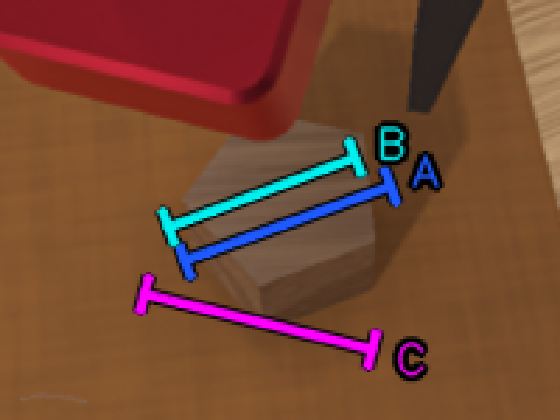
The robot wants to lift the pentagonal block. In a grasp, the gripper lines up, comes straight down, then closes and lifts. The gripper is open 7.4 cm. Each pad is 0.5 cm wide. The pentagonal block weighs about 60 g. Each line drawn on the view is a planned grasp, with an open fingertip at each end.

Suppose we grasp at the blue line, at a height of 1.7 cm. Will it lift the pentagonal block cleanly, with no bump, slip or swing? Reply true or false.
true
